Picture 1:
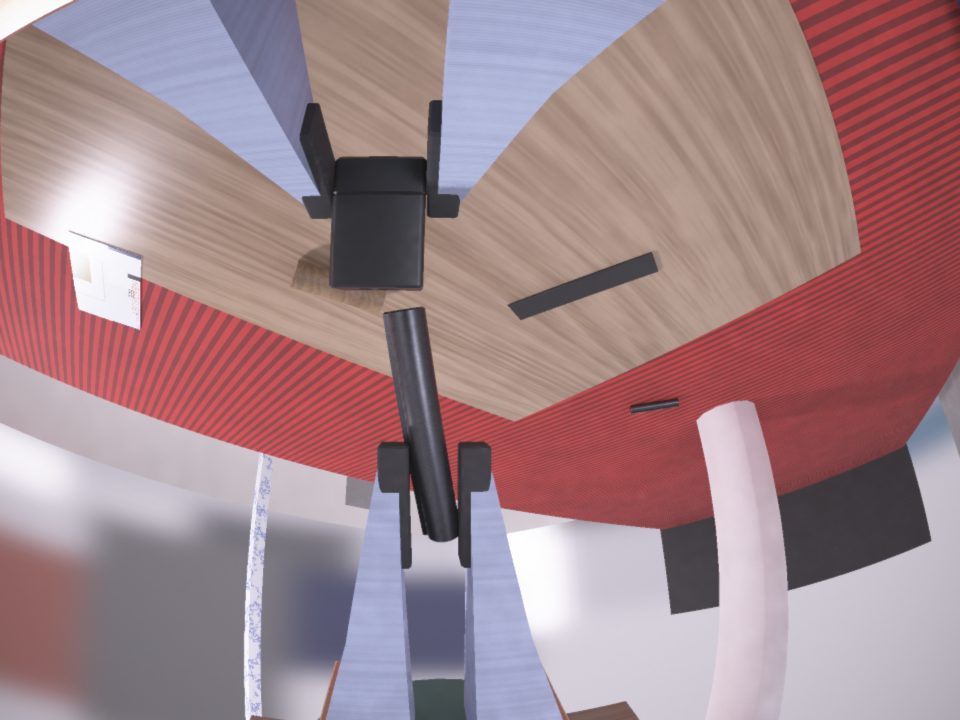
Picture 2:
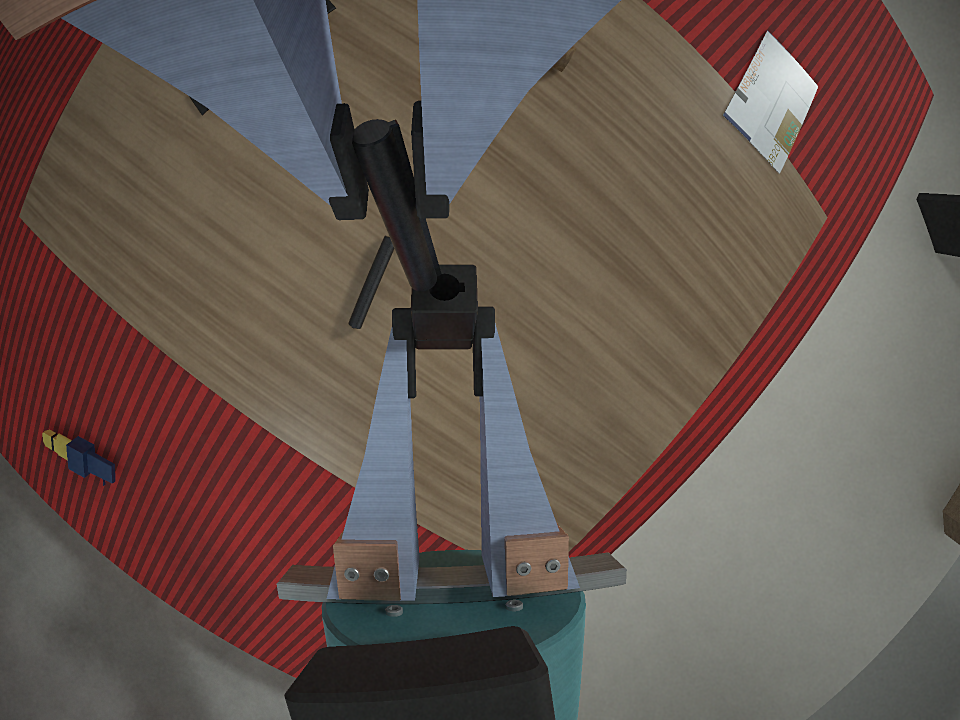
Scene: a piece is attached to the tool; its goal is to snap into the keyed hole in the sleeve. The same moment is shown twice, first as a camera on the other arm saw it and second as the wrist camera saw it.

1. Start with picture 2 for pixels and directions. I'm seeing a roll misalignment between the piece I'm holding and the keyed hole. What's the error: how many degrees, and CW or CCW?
21.7° CCW
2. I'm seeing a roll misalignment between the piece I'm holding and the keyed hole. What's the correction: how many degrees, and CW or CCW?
21.7° CW
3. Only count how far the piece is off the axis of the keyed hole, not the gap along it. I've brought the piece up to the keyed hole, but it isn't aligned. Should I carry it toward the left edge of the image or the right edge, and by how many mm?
The right edge, 5 mm
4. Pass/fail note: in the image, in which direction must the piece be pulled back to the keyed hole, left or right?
Right
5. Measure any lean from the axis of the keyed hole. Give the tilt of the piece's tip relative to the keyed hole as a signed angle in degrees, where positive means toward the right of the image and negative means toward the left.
+9.2°
